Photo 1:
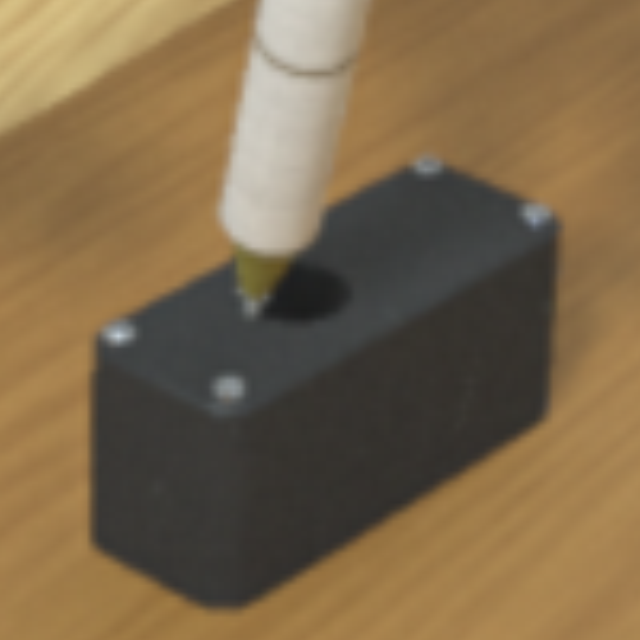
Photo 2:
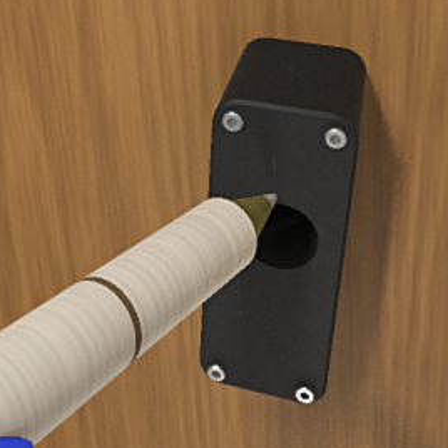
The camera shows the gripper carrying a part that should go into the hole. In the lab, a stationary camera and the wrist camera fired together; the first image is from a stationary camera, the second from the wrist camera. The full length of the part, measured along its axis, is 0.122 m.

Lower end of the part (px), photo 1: (250, 312)
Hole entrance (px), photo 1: (294, 292)
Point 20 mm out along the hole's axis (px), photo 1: (297, 190)
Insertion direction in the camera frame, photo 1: [-0.03, 0.89, 0.46]
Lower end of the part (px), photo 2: (274, 196)
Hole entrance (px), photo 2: (279, 236)
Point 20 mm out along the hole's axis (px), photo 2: (266, 289)
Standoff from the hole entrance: 2.7 mm
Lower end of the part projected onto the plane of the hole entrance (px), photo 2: (275, 190)
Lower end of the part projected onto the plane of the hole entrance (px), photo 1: (249, 326)

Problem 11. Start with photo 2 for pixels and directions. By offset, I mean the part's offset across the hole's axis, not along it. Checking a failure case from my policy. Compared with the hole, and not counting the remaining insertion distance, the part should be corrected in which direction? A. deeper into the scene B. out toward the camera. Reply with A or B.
A

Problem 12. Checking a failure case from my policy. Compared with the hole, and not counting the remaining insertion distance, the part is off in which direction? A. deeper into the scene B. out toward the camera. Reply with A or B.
B

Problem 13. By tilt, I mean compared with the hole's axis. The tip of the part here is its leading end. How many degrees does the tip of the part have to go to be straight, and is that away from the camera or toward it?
9°, toward the camera

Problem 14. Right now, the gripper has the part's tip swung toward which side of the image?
Right

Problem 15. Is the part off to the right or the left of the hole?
It's off to the left.

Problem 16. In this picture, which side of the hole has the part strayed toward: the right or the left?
It has strayed toward the left.

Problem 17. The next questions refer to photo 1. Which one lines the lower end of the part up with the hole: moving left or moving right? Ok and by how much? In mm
Right, 7.4 mm
